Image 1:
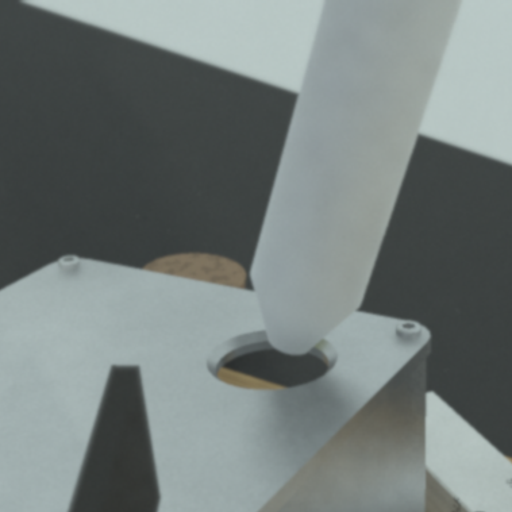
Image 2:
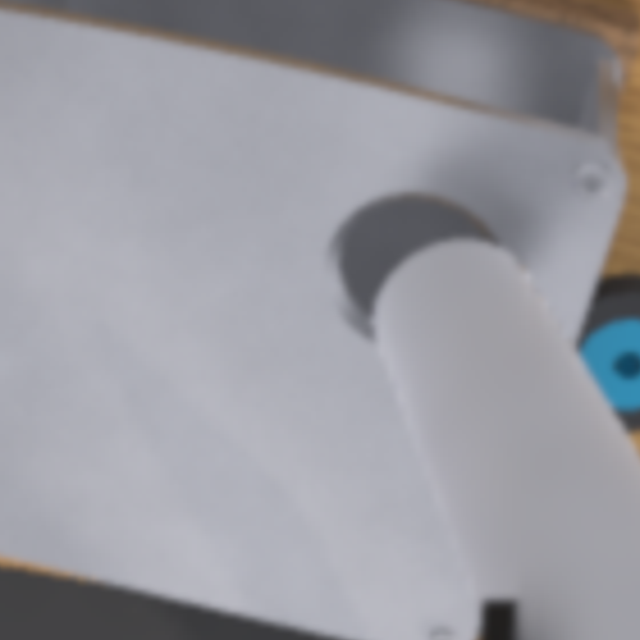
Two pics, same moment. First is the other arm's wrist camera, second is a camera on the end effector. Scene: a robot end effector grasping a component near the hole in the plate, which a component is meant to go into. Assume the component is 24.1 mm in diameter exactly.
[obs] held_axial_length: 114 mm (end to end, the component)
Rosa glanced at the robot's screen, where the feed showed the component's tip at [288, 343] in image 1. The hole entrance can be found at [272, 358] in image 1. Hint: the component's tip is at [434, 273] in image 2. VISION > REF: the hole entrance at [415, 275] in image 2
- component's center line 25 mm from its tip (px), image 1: [319, 241]
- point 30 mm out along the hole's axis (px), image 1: [263, 227]
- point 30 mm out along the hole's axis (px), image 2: [390, 375]
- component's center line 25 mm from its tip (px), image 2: [472, 350]
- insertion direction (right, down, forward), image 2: [0.06, -0.65, 0.76]
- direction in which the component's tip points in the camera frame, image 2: [-0.25, -0.62, 0.75]
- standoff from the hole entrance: 3 mm
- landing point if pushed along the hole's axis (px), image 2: [436, 264]
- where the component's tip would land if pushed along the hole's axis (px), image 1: [289, 355]
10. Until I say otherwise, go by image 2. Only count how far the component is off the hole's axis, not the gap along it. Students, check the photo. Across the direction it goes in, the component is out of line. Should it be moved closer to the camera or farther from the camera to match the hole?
Farther
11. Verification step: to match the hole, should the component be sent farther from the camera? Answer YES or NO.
YES
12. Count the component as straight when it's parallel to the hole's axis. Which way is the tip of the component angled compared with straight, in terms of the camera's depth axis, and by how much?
Away from the camera, 5°
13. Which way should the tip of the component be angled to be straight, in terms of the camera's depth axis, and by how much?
Toward the camera, 5°
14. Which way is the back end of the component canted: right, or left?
It's canted right.
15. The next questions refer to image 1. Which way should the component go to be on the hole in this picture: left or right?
left
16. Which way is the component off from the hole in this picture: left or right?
right
